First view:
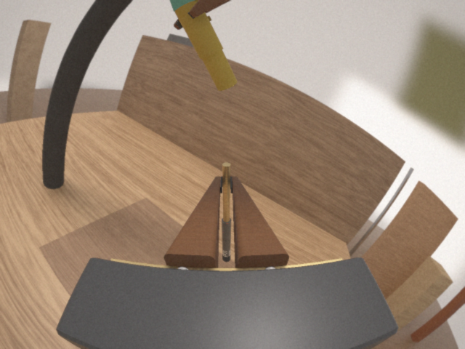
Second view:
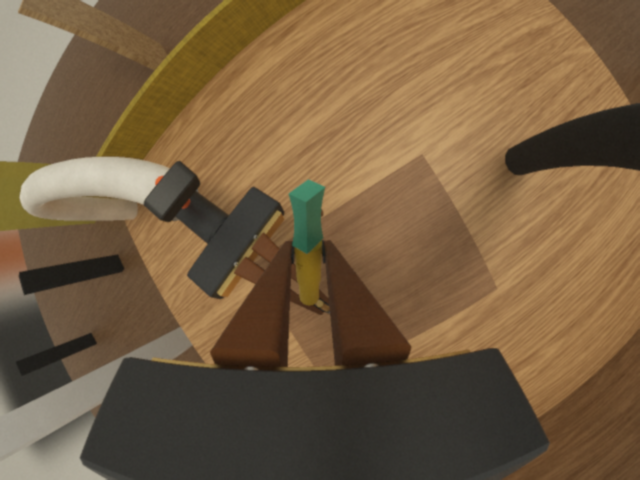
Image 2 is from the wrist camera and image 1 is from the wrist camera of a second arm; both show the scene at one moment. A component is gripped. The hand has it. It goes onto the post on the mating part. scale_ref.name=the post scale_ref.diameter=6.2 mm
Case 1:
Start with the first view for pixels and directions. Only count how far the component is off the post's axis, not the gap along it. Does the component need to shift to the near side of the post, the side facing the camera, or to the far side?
near

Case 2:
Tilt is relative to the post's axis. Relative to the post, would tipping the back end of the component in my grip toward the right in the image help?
Yes

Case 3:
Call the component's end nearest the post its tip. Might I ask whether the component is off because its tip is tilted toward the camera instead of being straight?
No

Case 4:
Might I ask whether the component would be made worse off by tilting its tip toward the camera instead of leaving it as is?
No
